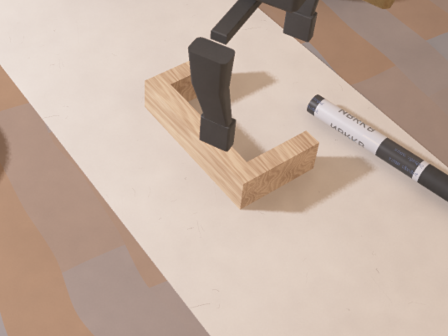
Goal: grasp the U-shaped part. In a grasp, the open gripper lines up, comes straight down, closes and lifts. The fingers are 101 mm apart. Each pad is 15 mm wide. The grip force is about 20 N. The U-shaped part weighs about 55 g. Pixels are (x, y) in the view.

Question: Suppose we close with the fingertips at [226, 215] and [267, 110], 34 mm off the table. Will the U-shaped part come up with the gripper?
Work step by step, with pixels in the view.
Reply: Way in: clear.
Between the pads: nothing. They close 6 mm short of it.
Answer: No.
